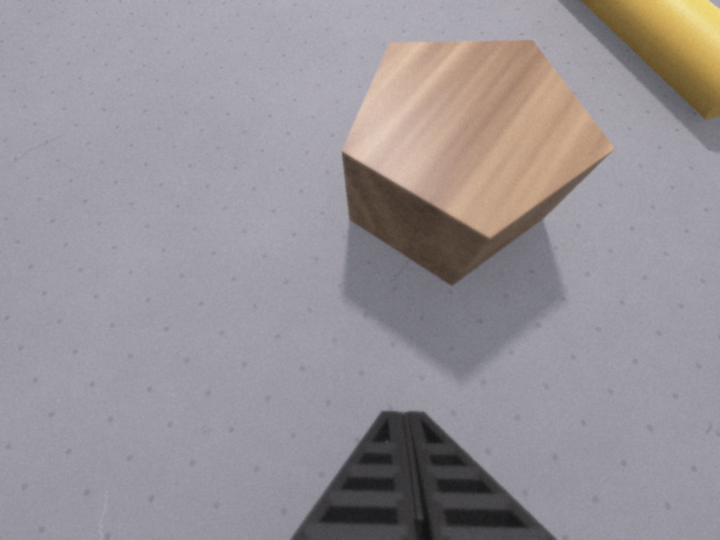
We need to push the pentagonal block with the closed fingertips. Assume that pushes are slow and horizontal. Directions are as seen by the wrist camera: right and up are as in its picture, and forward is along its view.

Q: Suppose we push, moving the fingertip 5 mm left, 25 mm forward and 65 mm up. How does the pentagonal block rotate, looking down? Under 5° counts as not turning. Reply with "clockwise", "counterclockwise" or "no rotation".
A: clockwise
